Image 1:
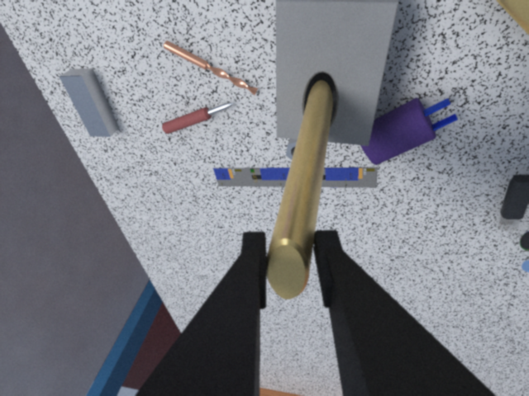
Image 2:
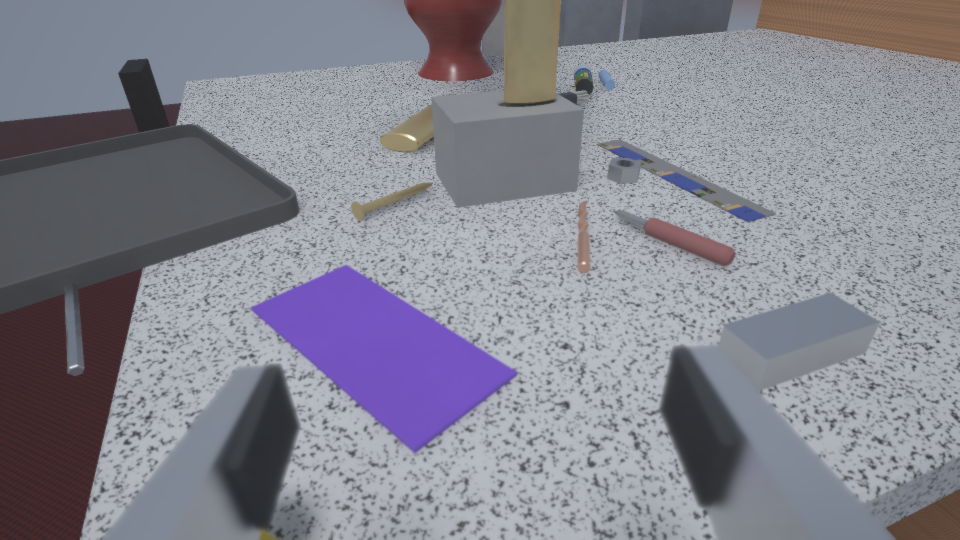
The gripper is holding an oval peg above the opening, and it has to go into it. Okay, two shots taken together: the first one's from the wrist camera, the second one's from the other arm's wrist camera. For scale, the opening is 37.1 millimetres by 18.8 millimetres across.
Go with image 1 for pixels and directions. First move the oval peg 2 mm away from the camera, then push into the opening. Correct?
Not yet. That move goes the wrong way. Move the oval peg 2 mm toward the camera. Then push it straight in.
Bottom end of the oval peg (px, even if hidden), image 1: (319, 107)
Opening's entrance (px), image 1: (320, 104)
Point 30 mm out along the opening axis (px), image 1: (314, 131)
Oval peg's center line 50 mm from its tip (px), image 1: (310, 155)
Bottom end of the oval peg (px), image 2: (529, 101)
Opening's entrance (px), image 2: (527, 101)
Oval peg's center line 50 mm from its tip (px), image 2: (532, 10)
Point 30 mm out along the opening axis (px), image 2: (528, 49)
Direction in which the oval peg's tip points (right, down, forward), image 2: [0.01, 0.85, 0.53]
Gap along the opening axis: 0 mm
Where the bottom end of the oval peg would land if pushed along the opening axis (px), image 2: (529, 101)
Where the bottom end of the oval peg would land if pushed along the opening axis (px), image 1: (319, 106)
